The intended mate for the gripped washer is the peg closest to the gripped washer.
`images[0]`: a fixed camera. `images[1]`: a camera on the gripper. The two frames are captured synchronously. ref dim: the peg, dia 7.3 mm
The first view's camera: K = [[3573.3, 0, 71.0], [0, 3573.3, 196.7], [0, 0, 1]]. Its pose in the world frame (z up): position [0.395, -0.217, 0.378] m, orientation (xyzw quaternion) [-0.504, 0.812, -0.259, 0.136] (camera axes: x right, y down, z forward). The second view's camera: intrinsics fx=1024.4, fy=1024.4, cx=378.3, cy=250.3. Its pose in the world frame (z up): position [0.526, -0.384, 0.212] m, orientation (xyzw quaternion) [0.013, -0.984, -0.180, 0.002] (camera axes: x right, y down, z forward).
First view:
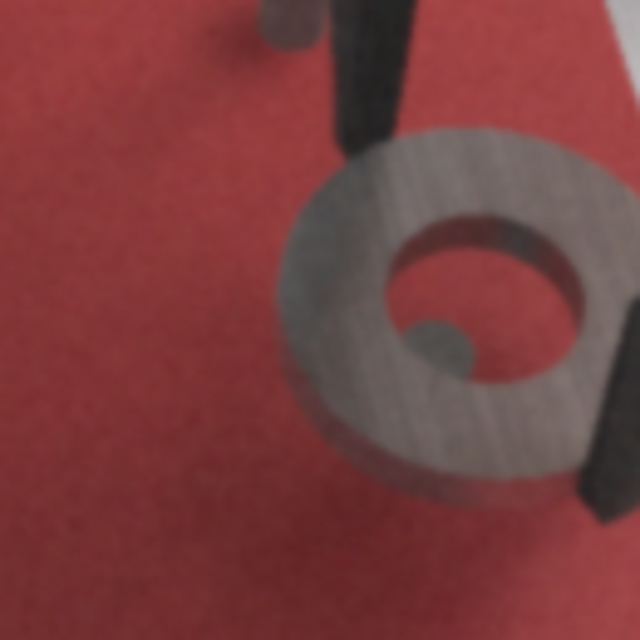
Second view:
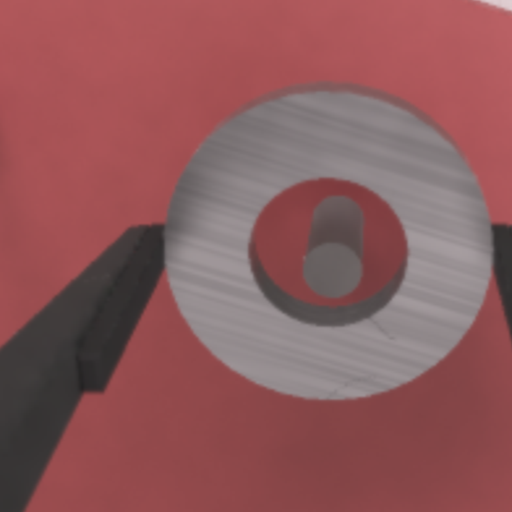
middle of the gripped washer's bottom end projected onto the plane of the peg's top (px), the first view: x=476, y=333
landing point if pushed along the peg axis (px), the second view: x=330, y=236

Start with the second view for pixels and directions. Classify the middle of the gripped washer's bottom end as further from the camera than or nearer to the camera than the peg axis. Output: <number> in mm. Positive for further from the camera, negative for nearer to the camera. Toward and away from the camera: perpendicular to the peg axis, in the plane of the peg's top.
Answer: -4.5
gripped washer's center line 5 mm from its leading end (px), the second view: x=328, y=251
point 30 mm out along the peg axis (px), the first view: x=478, y=172
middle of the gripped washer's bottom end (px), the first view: x=476, y=332
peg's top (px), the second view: x=332, y=270
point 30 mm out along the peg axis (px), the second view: x=319, y=386
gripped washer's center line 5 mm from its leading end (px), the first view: x=483, y=303
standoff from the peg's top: 0.1 mm
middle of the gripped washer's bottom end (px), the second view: x=330, y=236
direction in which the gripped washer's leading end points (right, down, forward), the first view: [-0.04, 0.56, 0.83]
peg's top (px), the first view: x=436, y=352
